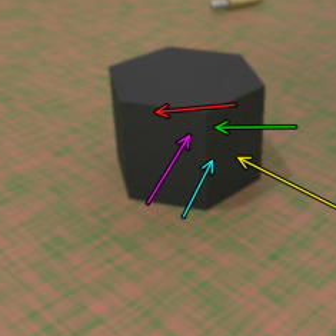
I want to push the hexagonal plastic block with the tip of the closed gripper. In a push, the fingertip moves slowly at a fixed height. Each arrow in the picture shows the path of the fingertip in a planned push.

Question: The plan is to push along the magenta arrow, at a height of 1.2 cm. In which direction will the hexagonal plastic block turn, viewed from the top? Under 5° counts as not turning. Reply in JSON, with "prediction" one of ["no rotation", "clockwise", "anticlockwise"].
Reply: {"prediction": "no rotation"}
